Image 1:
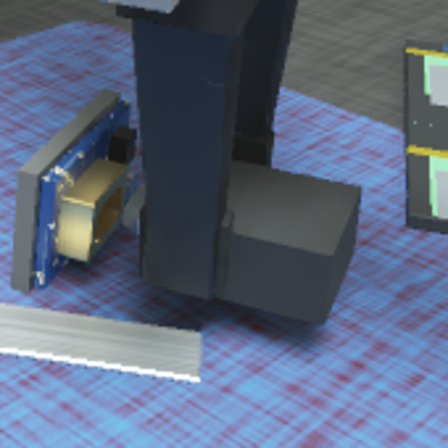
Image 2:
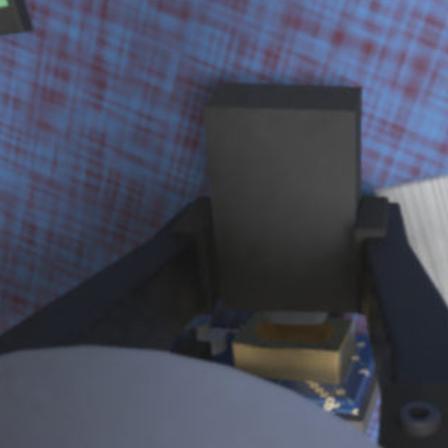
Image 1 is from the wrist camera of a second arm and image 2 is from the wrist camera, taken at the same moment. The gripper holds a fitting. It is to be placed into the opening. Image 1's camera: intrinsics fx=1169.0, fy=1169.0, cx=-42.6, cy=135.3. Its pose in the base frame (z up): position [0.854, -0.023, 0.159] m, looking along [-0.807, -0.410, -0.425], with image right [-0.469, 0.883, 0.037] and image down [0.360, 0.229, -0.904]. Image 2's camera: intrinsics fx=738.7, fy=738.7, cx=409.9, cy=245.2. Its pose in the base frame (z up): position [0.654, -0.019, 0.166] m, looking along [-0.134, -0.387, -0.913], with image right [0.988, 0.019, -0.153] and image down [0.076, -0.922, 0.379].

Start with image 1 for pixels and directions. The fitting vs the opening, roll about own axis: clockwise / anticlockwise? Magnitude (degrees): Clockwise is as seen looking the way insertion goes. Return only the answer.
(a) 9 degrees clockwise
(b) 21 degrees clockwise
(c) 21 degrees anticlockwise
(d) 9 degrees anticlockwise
d

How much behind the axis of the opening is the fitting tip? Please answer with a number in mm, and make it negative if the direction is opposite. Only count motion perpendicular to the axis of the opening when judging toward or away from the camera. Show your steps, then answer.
Image 1: tip at (132, 205), opening at (109, 213)
Image 2: tip at (296, 317), opening at (294, 330)
Let g be the gap along the axis, d the offset away from image 1's camera, and s the offset downward in image 1
s ≈ -3.4 mm
In image 1 it looks 5.0 mm out along the axis: 0.96 g + 0.26 d = 5.0
In image 2 it looks 0.6 mm across the axis (right is positive): -0.67 d + 0.74 s = 0.6
Solving: g = 6.5 mm, d = -4.7 mm
=> -4.7

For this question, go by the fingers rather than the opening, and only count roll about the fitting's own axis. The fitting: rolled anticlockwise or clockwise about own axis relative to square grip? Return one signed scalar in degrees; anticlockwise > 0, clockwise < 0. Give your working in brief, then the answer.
Across its tip, its midline runs from (132, 215) to (132, 195)
Square in the fingers, that would run from (132, 215) to (132, 195)
So it's rolled about 0°
=> 0

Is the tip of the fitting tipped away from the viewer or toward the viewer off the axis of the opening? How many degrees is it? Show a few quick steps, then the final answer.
If it were straight, the fitting would be seen about 76° from end-on
It's seen about 73° from end-on
Its tail end leans 76 - 73 = 3° toward the viewer, so its tip points away from the viewer
=> 3 degrees away

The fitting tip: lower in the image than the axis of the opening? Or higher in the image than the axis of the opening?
higher

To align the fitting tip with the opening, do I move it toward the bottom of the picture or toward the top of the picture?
down

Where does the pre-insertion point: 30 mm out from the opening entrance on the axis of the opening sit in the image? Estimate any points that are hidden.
(225, 243)

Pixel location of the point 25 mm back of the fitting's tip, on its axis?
(231, 228)

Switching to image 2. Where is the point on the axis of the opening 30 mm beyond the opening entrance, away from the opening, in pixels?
(286, 212)

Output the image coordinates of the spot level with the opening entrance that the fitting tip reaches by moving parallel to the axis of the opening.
(298, 342)

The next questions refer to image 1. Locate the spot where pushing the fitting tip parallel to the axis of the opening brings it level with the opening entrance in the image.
(107, 198)
